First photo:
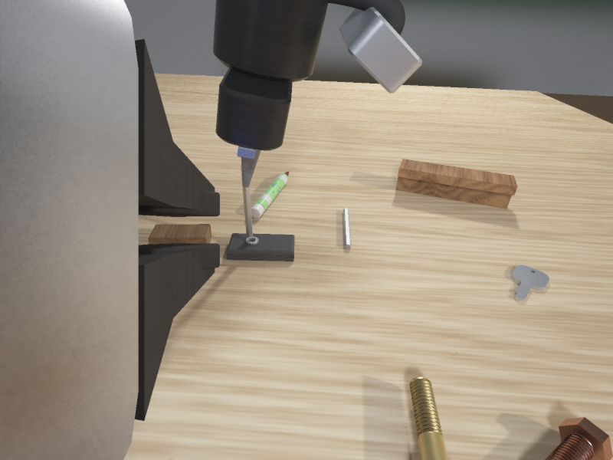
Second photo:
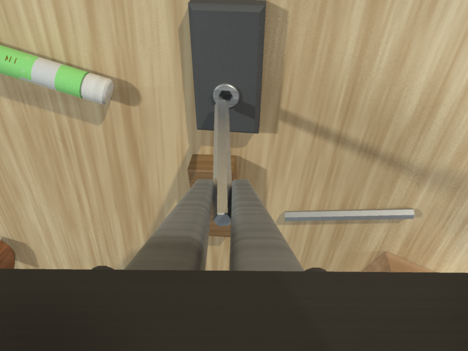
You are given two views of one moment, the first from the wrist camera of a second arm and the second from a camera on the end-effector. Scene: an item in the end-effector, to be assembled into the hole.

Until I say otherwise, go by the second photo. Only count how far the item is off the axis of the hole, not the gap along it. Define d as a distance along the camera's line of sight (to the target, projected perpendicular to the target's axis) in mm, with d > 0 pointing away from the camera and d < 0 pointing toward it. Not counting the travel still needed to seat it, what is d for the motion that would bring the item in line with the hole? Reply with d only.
-2.3

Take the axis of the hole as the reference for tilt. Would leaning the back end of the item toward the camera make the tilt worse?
Yes

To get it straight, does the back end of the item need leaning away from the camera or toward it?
Away from the camera

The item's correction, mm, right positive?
0.7 mm

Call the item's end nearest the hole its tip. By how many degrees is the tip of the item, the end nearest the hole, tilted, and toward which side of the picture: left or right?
8° to the left

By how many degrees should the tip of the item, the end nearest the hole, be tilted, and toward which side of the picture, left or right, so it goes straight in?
8° to the right

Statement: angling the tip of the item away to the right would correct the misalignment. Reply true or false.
true
